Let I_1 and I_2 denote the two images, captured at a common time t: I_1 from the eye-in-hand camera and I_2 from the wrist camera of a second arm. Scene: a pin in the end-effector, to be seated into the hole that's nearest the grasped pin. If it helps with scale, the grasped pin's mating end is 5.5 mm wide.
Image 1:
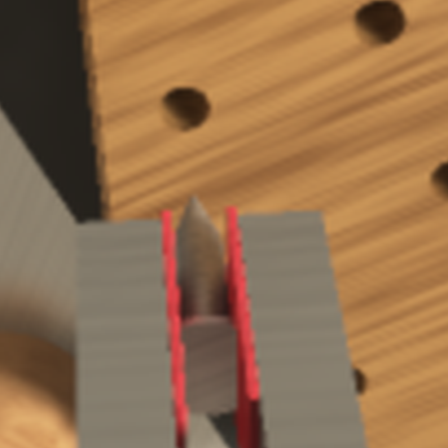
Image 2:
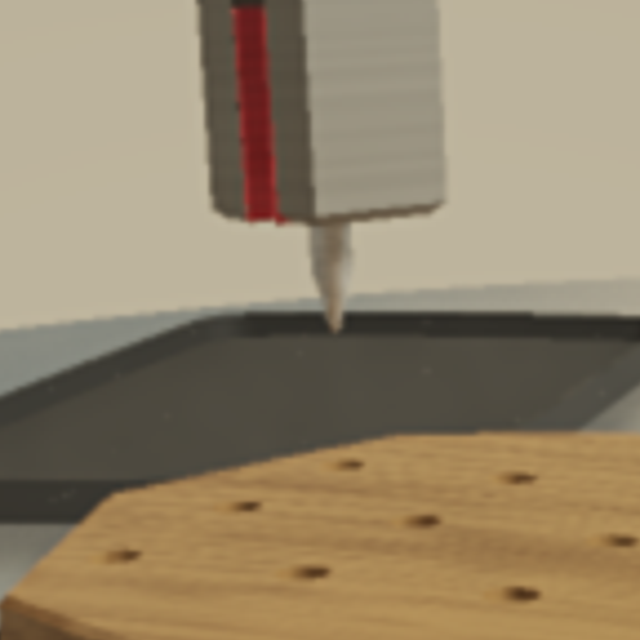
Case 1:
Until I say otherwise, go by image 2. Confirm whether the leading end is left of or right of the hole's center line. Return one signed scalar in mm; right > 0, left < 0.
0
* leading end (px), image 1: (192, 198)
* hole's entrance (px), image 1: (184, 109)
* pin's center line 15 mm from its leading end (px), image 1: (200, 282)
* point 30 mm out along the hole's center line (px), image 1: (198, 264)
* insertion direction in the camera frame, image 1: [-0.05, -0.63, 0.78]
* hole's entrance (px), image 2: (342, 465)
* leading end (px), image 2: (335, 330)
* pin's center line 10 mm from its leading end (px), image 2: (331, 255)
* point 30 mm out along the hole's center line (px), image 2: (329, 243)
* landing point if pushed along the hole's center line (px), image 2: (342, 465)
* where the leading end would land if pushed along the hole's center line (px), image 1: (184, 108)
